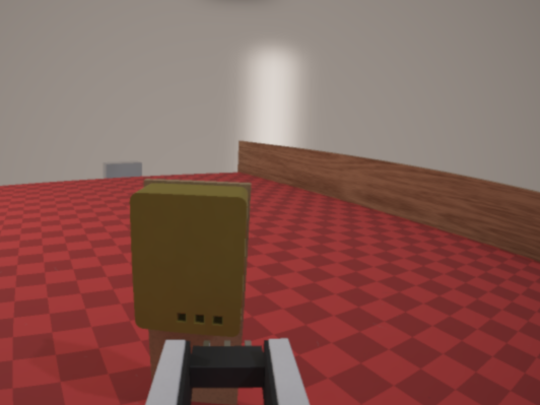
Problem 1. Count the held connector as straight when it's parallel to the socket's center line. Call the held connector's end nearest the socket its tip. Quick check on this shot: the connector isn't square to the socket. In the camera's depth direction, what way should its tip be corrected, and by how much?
Toward the camera, 6.3°
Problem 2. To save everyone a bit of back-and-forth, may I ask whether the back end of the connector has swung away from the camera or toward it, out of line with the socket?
Toward
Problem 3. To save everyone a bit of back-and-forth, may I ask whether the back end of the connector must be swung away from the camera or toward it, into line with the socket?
Away
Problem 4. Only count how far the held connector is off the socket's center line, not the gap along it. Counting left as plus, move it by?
13 mm
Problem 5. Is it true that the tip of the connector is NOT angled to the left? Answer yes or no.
no
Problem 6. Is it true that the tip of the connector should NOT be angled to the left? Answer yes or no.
yes
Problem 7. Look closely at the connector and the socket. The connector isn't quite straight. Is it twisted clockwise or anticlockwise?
anticlockwise
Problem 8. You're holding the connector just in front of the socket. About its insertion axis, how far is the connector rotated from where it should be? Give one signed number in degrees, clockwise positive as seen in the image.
-3.0°
